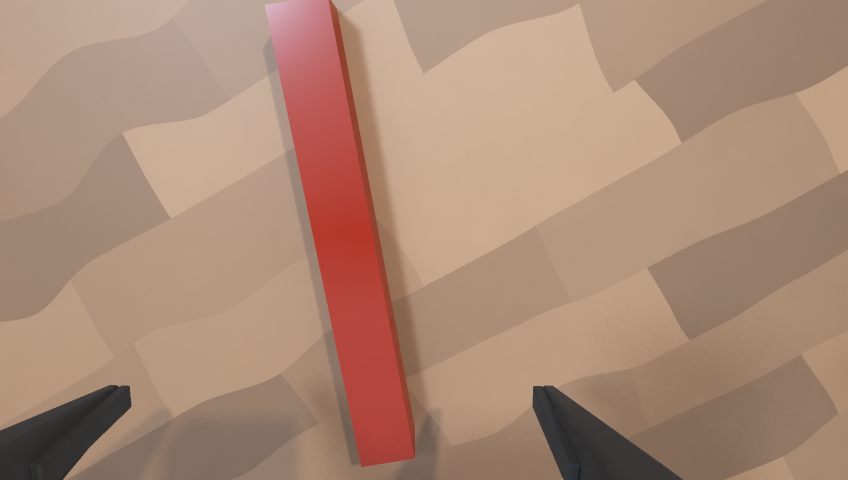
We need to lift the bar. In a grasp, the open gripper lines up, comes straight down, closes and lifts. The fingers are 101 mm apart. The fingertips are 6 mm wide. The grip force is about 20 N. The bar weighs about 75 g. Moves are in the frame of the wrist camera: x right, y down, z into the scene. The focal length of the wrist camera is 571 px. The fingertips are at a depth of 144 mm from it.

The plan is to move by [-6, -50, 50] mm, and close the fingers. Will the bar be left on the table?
Yes
